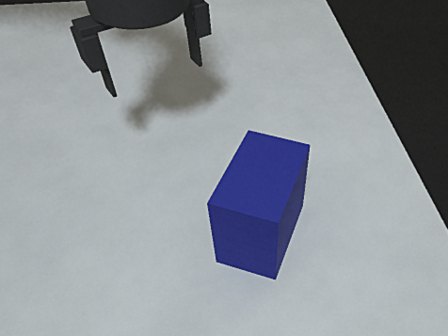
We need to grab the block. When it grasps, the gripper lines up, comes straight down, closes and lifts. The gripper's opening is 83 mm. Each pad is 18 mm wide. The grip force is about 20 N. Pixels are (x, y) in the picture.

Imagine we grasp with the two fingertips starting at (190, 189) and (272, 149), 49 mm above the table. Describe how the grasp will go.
It slips out as the fingers close.
